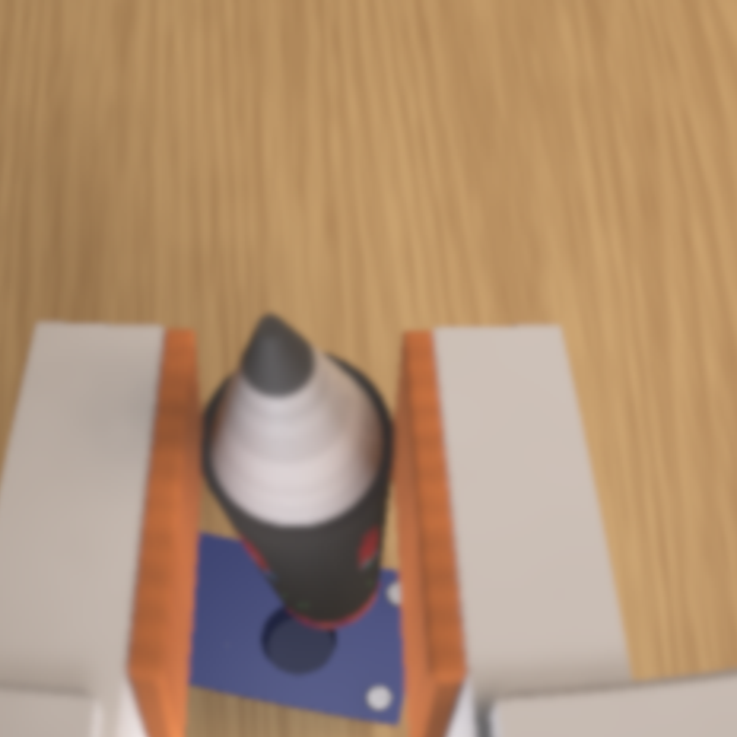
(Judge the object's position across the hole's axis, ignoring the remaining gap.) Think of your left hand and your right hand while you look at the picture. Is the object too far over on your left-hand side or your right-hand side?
It's too far over on the right-hand side.
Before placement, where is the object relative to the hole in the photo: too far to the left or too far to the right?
It's too far to the right.
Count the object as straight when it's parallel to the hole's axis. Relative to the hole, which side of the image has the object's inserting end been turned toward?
Right
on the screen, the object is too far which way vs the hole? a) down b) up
b
